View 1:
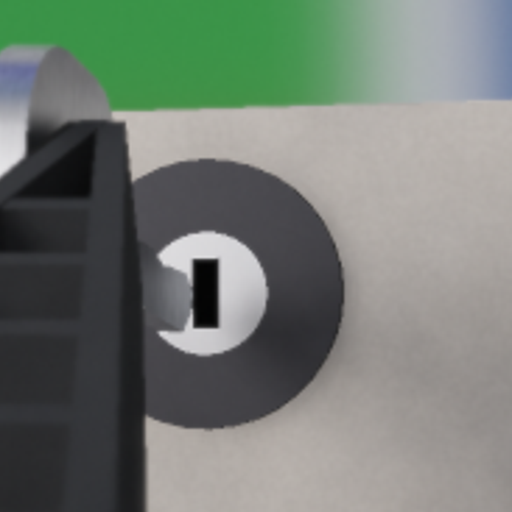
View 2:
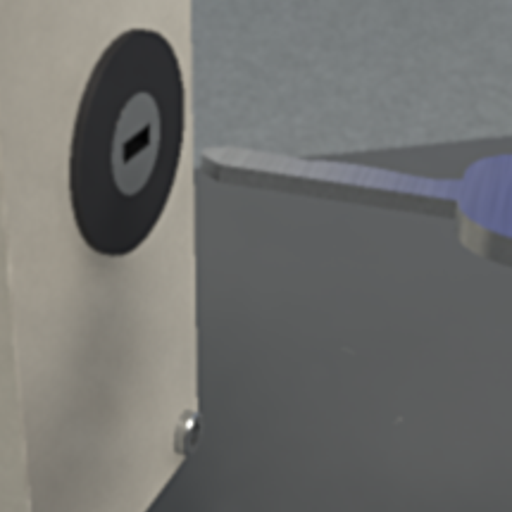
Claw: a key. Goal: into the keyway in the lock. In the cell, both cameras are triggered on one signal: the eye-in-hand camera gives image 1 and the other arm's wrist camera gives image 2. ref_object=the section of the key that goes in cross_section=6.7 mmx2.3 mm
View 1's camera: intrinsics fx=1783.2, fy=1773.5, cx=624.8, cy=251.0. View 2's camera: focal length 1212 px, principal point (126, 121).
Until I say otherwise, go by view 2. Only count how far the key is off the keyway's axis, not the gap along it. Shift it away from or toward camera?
Away
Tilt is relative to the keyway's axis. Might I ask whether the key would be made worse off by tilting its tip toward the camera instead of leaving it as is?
Yes
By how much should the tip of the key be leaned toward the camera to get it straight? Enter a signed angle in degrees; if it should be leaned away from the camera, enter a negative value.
-7°
